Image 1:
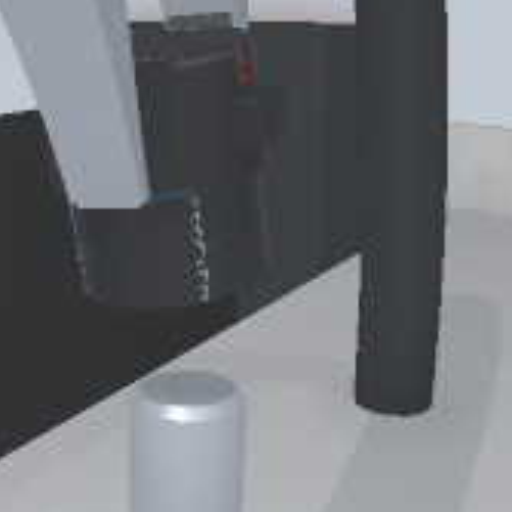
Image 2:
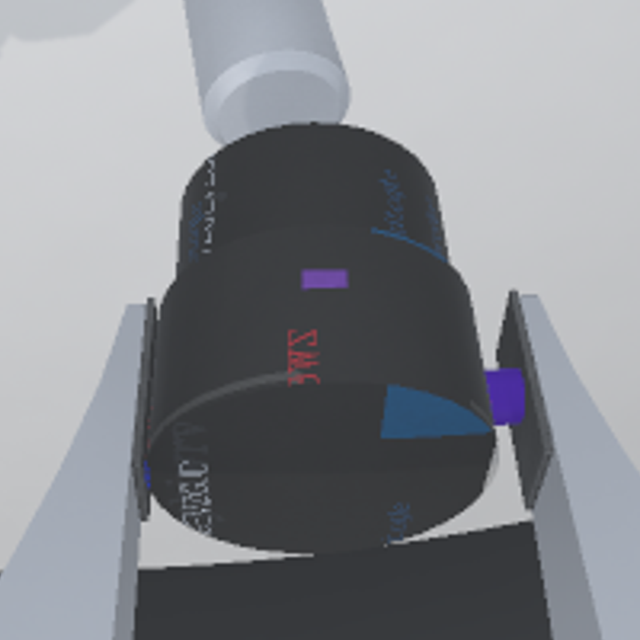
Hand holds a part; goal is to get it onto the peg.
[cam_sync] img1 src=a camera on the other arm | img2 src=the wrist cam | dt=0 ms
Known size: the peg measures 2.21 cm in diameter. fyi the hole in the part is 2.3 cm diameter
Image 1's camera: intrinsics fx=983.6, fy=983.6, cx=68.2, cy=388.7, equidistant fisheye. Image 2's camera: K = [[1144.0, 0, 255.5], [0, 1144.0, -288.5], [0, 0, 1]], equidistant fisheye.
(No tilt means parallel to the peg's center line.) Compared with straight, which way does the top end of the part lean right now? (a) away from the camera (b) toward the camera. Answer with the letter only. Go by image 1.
b

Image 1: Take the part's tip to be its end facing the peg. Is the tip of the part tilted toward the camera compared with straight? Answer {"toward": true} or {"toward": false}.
{"toward": false}

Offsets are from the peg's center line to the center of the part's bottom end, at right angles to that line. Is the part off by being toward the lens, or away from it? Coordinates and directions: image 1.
Away from the lens, 1.2 mm.

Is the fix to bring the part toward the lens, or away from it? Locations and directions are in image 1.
Toward the lens, 1.2 mm.

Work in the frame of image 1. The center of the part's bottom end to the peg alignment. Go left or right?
right

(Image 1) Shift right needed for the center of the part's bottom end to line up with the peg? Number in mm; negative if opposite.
+2.1

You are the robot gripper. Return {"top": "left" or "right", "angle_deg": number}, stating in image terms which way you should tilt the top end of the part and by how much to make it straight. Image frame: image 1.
{"top": "right", "angle_deg": 7}

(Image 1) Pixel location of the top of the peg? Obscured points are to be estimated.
(187, 387)

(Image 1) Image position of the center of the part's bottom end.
(175, 271)

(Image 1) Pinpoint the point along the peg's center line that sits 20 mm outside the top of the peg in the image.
(187, 282)

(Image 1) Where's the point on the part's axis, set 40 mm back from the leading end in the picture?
(142, 50)

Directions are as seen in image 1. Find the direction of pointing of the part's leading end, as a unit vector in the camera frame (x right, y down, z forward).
[0.17, 0.88, 0.45]

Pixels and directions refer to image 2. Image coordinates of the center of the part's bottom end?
(309, 215)

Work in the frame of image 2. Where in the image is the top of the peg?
(279, 115)

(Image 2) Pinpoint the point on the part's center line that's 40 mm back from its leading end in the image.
(322, 472)

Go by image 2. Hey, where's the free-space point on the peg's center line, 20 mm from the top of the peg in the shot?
(304, 217)

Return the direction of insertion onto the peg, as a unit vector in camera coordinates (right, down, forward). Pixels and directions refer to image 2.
[-0.15, -0.41, 0.90]

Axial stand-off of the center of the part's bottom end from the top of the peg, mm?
21.7 mm

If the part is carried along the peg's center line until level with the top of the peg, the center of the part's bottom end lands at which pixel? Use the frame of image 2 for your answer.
(281, 103)

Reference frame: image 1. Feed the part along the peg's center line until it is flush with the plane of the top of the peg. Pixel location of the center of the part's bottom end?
(176, 385)

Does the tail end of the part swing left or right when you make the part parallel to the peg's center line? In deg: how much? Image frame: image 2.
right, 8°

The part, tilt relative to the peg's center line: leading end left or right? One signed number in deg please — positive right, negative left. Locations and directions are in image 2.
+8

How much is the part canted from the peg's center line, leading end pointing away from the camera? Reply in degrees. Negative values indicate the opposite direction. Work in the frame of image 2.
+5
